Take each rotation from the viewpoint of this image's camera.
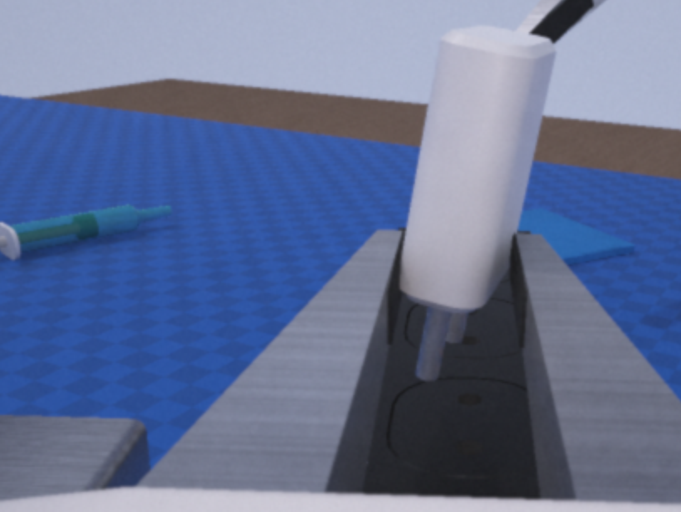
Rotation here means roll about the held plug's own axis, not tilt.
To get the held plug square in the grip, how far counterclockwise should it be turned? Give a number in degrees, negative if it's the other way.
14
